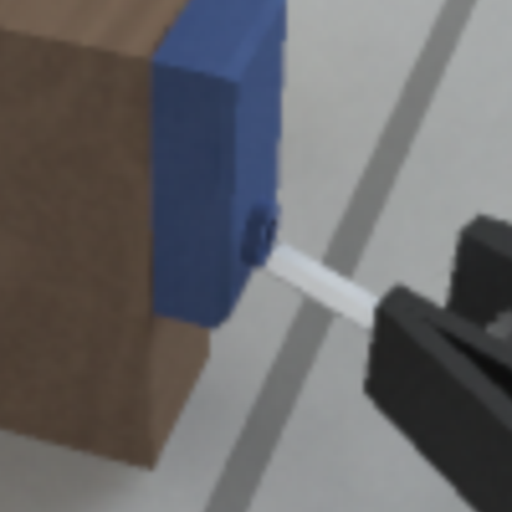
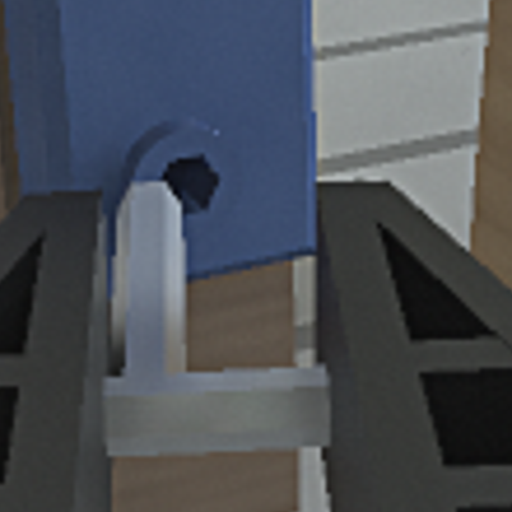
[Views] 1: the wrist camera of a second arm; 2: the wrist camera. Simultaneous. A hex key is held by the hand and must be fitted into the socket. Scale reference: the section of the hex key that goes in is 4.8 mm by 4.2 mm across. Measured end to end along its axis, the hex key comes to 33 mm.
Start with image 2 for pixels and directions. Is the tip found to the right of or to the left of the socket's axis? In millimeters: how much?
3.8 mm left
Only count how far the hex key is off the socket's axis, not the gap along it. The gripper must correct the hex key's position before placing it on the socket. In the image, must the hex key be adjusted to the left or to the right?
To the right
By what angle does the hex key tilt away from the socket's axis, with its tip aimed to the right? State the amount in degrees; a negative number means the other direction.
21
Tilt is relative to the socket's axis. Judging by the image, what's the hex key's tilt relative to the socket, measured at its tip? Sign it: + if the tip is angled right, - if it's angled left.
21°
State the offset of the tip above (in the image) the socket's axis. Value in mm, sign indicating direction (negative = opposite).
-0.4
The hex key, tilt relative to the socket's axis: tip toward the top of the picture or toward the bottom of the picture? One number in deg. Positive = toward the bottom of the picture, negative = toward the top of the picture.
-2
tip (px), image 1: [274, 257]
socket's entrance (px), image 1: [269, 234]
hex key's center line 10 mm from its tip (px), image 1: [335, 293]
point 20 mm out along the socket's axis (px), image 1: [414, 270]
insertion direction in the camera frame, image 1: [-0.95, -0.26, 0.15]
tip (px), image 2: [149, 206]
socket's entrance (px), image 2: [187, 186]
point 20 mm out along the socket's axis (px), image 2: [296, 285]
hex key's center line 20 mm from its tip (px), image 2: [147, 330]
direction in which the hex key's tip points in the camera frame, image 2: [-0.01, -0.37, 0.93]
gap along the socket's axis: 2.0 mm
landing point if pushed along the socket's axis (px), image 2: [140, 197]
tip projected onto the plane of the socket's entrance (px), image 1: [260, 254]
